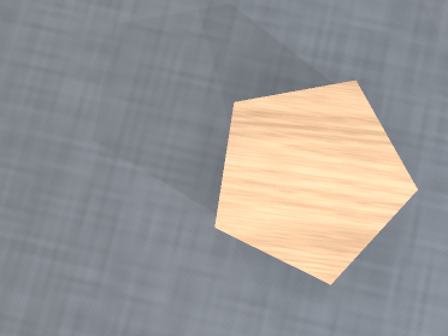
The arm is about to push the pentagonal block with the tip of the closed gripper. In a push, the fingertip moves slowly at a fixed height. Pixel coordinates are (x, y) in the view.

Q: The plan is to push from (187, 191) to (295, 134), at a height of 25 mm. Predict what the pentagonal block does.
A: It slides, and turns clockwise by about 30° (seen from above).
